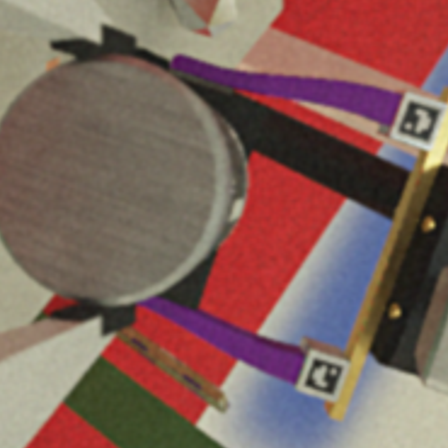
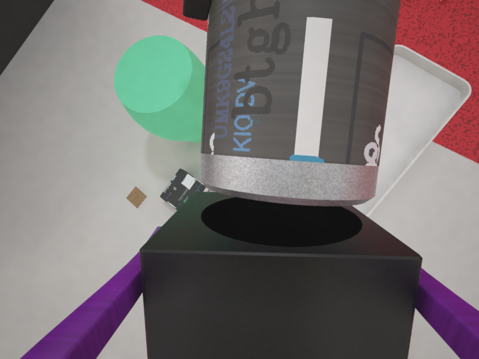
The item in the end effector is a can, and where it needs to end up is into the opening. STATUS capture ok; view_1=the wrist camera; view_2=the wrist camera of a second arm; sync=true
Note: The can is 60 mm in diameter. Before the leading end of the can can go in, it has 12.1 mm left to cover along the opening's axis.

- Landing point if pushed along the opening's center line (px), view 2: (280, 220)
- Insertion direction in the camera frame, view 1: [0.16, -0.09, 0.98]
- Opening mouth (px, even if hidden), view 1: (141, 169)
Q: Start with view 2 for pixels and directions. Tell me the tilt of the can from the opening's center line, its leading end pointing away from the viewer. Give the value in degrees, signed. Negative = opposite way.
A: -5
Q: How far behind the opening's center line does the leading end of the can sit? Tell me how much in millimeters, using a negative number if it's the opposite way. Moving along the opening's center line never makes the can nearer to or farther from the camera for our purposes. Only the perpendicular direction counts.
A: -9.2
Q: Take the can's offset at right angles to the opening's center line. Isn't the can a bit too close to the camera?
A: Yes
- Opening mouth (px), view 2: (277, 212)
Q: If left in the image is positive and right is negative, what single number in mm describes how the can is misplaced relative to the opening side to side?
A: -1.2 mm
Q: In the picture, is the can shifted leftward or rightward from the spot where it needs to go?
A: It's shifted rightward.
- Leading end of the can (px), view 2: (281, 189)
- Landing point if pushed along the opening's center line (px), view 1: (165, 177)
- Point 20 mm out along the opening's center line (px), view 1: (131, 173)
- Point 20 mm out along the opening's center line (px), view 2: (279, 164)
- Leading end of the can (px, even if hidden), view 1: (160, 180)
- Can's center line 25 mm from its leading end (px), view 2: (288, 119)
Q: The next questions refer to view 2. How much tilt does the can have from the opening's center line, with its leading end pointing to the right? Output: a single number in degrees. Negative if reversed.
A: -3
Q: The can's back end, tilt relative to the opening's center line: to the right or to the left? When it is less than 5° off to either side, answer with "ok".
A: ok
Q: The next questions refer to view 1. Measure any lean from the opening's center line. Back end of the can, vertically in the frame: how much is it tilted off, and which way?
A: 5°, up
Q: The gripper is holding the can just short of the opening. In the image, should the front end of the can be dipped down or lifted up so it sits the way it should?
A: up
